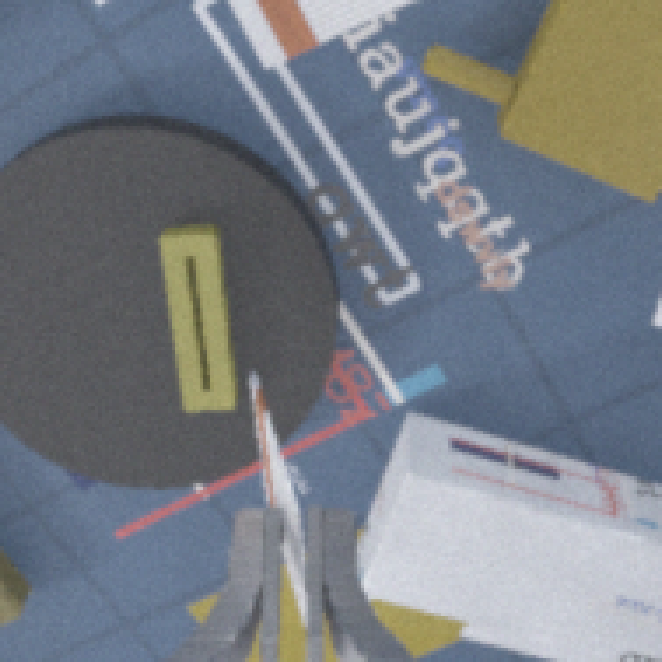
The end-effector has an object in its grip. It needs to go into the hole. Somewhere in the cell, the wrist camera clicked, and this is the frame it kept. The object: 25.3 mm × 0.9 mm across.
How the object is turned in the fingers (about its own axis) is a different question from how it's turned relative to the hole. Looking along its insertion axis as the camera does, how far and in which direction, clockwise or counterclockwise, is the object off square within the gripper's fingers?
It's 4° counterclockwise off square in the fingers.

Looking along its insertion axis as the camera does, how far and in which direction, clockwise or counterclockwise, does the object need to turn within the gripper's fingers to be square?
It needs to turn 4° clockwise in the fingers.

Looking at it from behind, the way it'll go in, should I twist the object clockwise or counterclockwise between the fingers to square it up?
clockwise

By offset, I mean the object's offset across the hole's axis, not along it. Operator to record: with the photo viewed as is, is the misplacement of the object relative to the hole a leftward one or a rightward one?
Rightward

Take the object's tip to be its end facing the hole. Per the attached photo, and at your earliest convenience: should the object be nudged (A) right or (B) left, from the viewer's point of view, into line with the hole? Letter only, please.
B

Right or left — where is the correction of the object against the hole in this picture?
Left

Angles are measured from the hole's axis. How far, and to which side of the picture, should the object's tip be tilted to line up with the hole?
17° to the right

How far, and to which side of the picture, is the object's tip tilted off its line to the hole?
17° to the left
